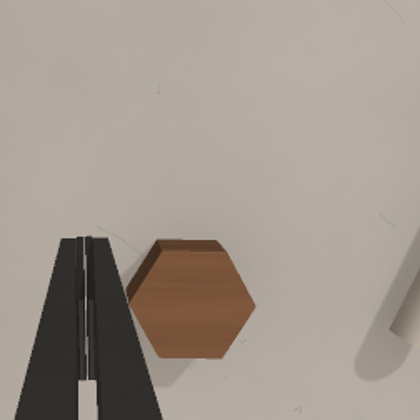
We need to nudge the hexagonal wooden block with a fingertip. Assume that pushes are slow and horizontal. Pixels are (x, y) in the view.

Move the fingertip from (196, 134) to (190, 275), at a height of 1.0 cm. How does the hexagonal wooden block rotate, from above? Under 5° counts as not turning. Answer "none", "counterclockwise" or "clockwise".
none
